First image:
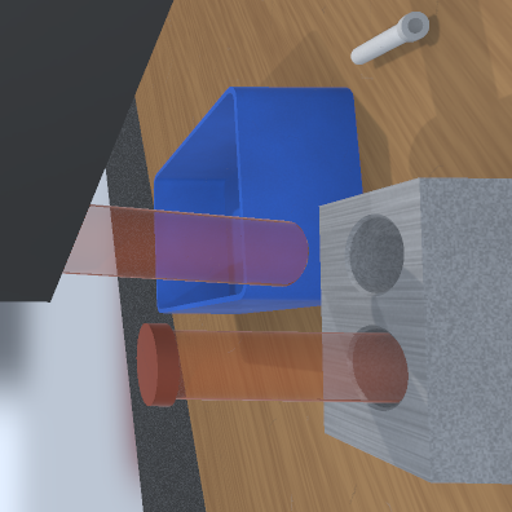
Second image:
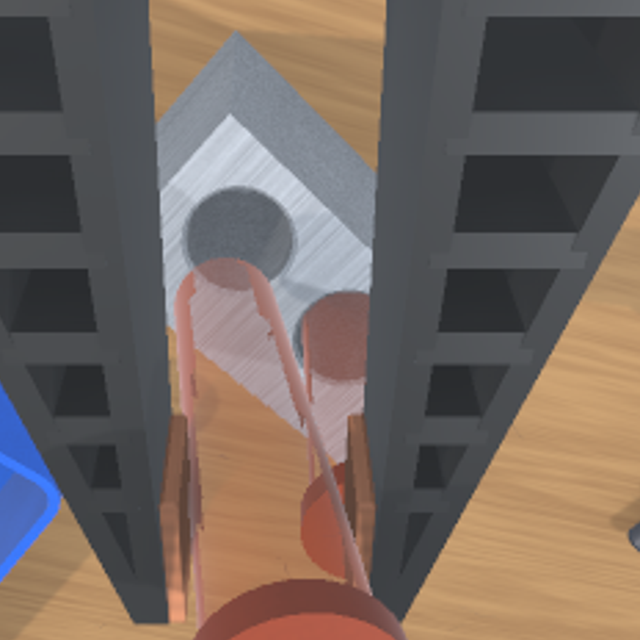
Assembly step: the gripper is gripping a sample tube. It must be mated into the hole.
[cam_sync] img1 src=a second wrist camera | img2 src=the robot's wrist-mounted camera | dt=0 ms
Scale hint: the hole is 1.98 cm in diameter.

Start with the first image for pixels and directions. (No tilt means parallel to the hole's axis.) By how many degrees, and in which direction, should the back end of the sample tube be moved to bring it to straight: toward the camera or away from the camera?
10°, away from the camera
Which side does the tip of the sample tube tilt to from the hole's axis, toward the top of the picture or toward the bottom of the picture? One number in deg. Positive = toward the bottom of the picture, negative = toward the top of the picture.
3
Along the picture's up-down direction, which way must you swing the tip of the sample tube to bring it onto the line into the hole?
Upward
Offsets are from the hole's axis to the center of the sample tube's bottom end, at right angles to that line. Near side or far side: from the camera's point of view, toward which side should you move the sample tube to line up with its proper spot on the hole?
Near side
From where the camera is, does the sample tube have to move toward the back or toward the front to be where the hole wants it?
front
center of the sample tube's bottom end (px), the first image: (286, 254)
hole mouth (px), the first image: (371, 255)
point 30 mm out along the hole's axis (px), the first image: (256, 253)
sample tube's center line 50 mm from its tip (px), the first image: (108, 241)
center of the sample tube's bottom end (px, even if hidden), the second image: (224, 307)
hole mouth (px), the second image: (239, 243)
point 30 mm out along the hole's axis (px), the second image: (235, 325)
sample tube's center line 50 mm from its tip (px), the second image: (249, 433)
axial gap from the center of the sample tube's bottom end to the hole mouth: 20.7 mm
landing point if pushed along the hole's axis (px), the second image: (228, 252)
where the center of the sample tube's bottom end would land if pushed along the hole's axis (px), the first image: (364, 255)
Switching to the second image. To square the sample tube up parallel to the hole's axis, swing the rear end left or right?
left
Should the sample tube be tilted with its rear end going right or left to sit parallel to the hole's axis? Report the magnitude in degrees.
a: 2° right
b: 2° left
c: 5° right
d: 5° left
d
